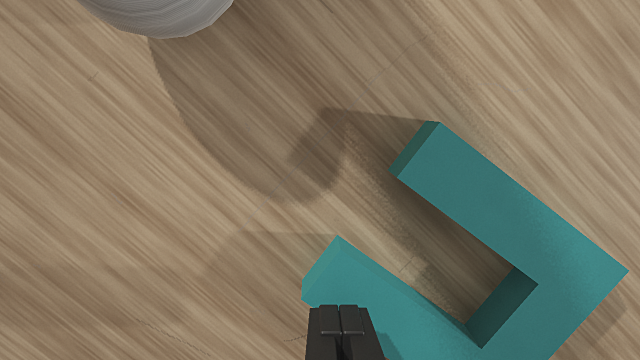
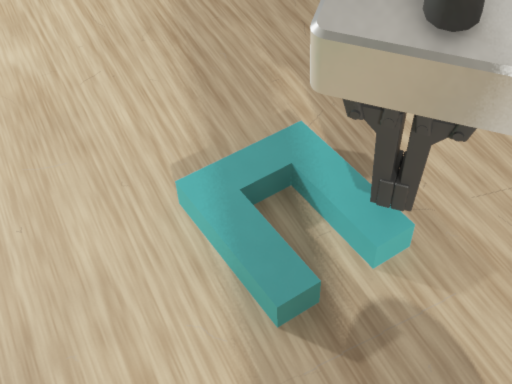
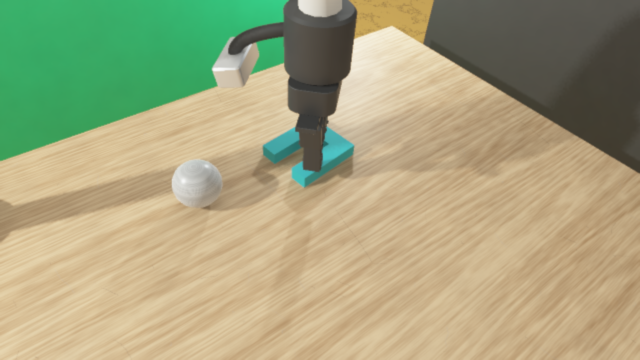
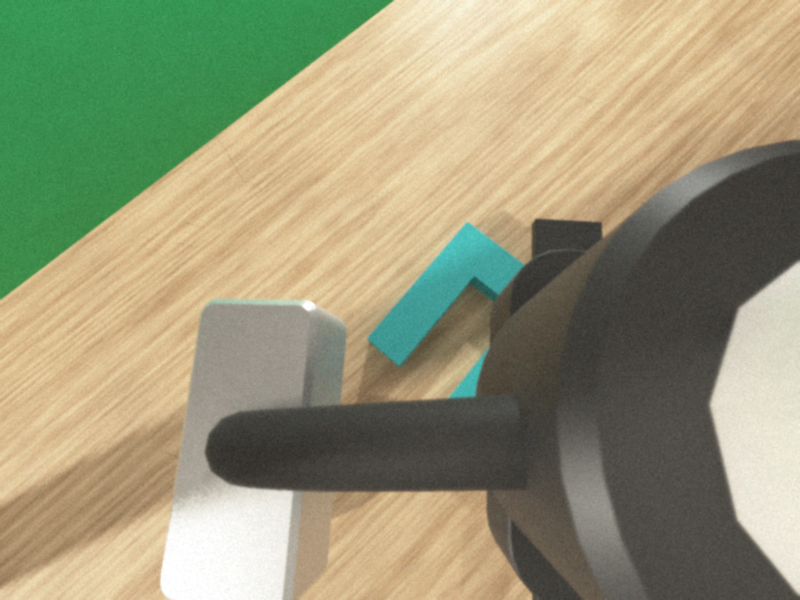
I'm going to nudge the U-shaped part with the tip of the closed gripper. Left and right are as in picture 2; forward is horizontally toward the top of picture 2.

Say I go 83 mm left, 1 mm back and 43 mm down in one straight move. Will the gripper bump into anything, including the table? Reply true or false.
true
